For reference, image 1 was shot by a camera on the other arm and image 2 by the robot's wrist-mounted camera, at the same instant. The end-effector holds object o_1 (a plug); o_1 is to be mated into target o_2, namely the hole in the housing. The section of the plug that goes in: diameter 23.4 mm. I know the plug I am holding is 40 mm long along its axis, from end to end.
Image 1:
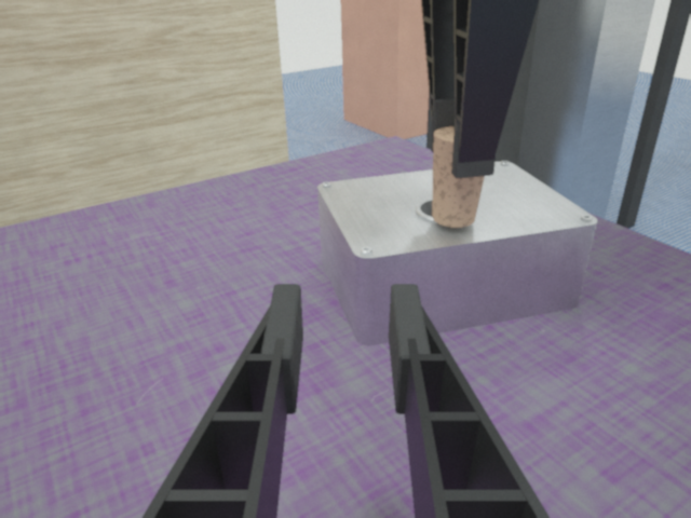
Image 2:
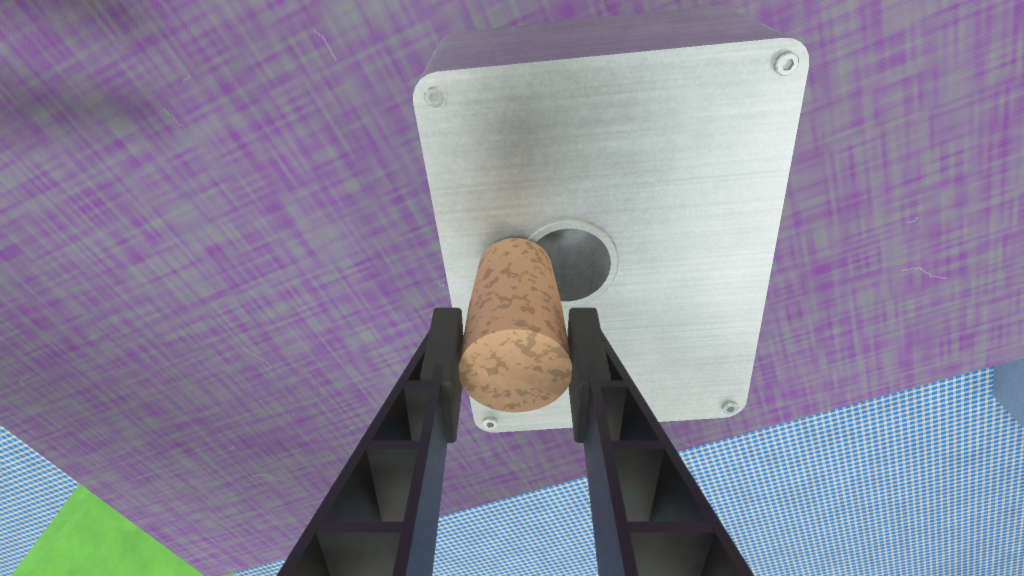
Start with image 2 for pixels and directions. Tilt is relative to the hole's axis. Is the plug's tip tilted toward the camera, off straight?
Yes.
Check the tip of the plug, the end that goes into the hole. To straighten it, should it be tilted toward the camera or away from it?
Away from it
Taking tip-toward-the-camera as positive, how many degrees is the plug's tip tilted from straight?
1.6 degrees
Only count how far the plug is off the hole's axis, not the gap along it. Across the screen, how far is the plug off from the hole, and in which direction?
14.5 mm to the left
